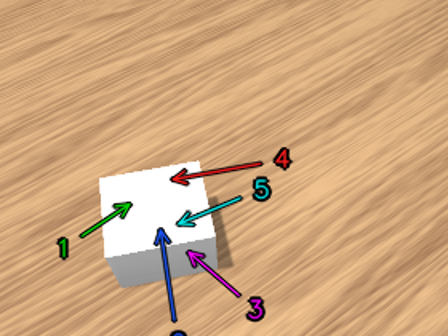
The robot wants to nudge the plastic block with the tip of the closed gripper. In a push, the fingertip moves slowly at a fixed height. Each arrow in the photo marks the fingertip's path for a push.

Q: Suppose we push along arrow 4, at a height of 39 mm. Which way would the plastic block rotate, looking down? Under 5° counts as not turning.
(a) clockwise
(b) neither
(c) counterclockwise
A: c
